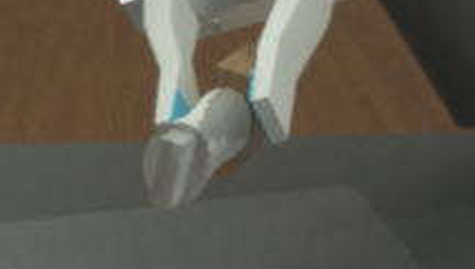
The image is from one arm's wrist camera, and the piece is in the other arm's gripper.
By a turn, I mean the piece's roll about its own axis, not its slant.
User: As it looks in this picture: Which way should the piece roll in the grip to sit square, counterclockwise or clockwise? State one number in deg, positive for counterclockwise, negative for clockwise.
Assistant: +31
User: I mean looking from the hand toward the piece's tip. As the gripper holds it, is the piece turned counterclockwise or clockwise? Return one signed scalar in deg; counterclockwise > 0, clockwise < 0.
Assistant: +31
